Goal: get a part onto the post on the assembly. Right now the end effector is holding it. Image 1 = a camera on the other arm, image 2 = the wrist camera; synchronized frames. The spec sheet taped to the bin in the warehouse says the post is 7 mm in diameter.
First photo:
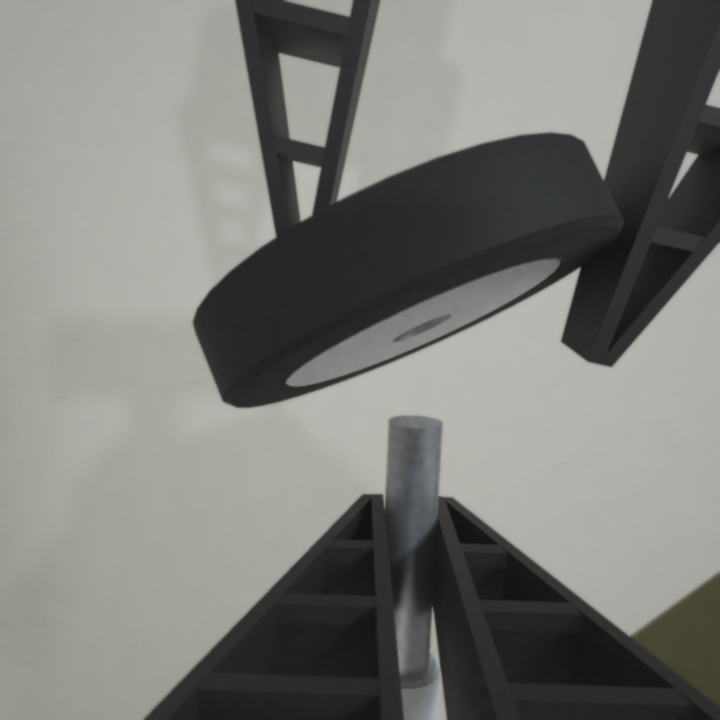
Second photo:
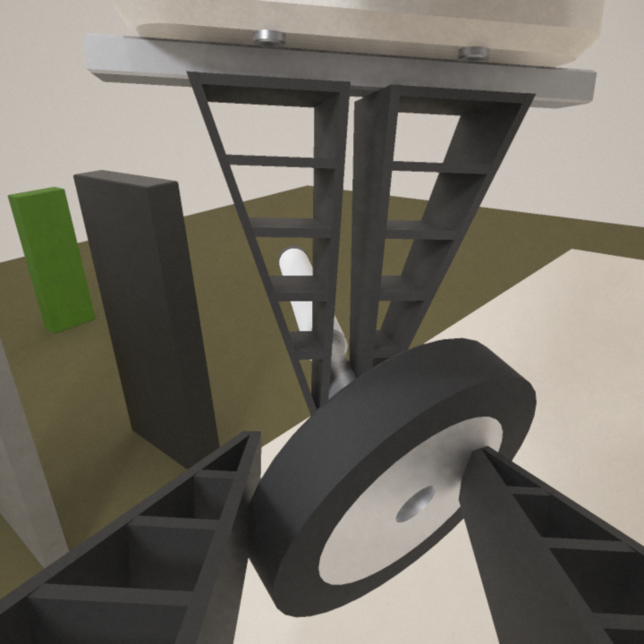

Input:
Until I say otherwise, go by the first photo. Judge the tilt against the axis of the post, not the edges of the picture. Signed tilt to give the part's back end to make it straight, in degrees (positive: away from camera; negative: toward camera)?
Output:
-13°

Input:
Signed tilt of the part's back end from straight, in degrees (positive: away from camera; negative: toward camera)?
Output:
+13°

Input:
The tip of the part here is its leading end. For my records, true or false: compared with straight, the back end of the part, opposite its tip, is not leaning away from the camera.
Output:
False

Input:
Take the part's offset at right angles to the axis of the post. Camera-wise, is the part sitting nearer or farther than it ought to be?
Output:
nearer

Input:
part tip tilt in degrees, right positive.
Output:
27
